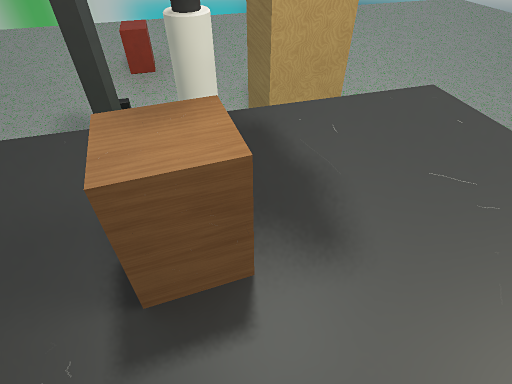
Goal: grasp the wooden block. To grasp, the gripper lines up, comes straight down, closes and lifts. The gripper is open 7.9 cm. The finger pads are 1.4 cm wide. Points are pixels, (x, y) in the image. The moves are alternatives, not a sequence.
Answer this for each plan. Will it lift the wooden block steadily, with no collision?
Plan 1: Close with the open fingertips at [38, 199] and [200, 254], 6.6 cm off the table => No.
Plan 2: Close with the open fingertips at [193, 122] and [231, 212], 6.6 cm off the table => Yes.
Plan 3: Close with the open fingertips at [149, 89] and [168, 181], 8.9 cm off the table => No.
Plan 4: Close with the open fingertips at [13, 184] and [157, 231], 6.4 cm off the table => No.
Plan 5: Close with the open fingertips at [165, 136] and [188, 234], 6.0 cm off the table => Yes.
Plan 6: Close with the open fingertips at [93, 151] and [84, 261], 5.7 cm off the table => No.
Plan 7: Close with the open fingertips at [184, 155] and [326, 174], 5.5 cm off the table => No.
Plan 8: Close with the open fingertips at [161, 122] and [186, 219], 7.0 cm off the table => Yes.
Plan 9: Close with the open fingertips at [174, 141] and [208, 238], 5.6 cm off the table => Yes.
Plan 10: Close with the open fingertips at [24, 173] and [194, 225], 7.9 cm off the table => No.
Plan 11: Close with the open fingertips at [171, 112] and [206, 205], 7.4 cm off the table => Yes.
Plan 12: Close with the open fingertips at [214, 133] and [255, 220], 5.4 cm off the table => Yes.
